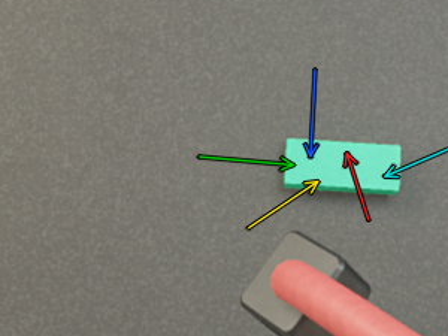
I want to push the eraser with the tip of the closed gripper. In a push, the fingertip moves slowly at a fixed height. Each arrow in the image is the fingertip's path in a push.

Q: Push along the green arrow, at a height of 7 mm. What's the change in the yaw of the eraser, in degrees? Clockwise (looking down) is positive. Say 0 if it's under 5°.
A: 0
